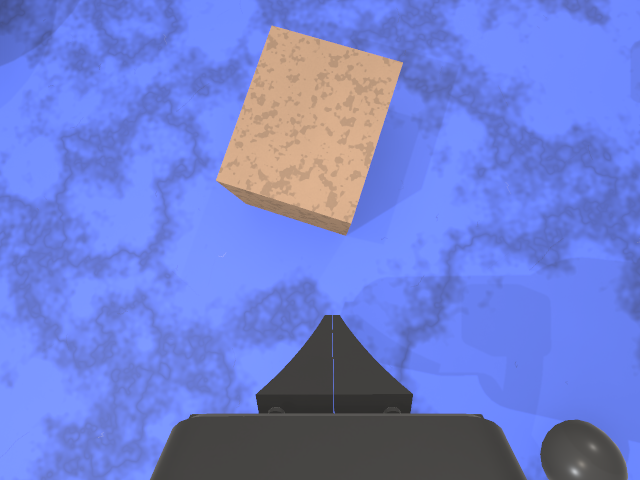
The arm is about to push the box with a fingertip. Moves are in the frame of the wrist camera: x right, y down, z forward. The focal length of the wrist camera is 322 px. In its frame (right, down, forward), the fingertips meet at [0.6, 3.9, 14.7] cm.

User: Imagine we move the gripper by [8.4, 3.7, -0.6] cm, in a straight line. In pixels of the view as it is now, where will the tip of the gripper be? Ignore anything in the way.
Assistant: [524, 416]

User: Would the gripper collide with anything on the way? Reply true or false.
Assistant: false

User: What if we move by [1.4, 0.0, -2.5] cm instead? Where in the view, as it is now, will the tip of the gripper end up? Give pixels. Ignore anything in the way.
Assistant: [372, 344]

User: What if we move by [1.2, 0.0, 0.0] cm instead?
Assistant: [359, 326]
